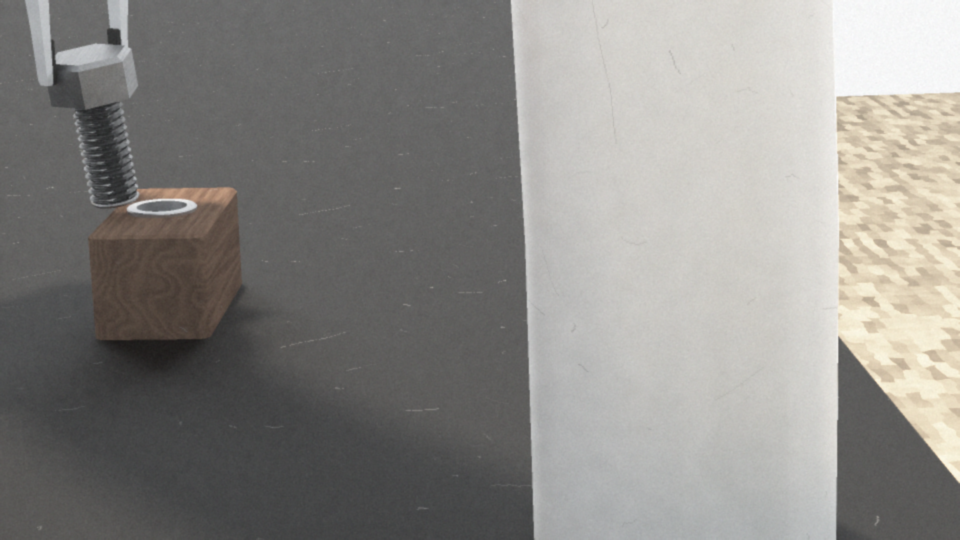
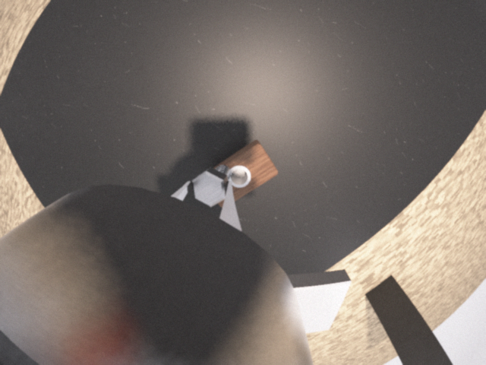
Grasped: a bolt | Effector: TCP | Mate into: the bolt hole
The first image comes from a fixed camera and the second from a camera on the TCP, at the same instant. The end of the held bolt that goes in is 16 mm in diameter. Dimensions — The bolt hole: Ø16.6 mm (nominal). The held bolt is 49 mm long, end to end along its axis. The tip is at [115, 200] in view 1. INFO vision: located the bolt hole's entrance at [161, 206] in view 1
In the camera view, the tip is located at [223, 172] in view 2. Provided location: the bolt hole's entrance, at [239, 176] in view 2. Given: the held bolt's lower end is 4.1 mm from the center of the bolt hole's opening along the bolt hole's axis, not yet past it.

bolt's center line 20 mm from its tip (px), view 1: [104, 142]
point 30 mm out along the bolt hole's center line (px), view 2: [238, 187]
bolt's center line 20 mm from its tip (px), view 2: [218, 178]
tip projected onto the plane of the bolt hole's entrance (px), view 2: [224, 171]
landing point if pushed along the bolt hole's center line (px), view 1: [116, 213]

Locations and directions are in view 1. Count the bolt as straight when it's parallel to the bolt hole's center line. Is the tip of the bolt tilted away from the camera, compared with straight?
Yes

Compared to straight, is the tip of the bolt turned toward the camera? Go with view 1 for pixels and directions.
No

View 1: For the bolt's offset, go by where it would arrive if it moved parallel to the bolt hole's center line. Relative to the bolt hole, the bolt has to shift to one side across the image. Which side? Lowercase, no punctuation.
right

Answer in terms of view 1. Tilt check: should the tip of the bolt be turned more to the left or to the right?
left

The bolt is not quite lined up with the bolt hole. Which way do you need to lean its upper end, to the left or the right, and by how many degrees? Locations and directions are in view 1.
To the right, 6°

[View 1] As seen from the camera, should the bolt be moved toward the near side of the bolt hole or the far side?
far

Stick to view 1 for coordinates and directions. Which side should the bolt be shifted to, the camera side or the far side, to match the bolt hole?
The far side, 6.2 mm.

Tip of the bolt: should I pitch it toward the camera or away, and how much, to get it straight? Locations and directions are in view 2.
Away, 2°

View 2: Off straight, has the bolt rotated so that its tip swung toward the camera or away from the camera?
Toward the camera
